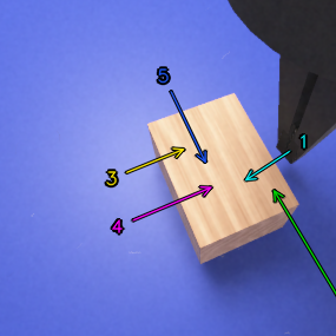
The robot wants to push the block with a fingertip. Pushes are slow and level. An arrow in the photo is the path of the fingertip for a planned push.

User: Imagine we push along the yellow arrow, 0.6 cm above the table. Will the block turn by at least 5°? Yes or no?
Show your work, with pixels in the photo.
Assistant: The push goes from (126, 172) to (183, 149).
In the photo, it goes mostly right.
The center of mass is at (217, 177). Projected to the push's height, it's at (216, 186).
The push's line passes above the center of mass.
Pushing right, above the center of mass, turns it clockwise.
Answer: Yes
